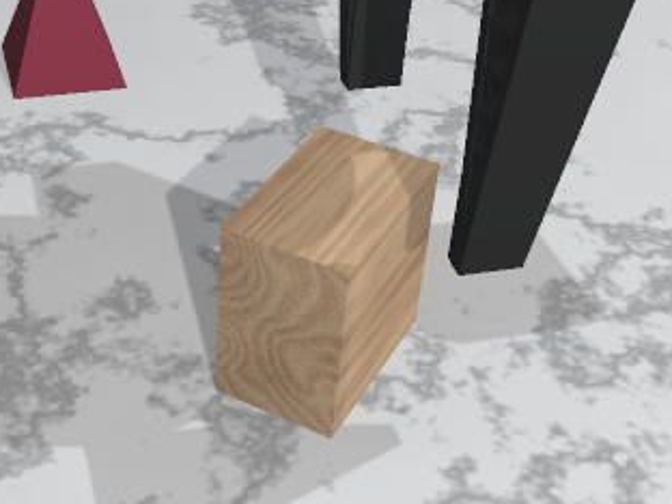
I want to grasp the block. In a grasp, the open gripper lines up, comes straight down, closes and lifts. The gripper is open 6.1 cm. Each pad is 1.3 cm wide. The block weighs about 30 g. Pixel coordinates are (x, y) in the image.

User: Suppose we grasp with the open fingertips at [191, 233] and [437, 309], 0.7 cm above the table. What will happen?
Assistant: It's held firmly, and lifts cleanly.
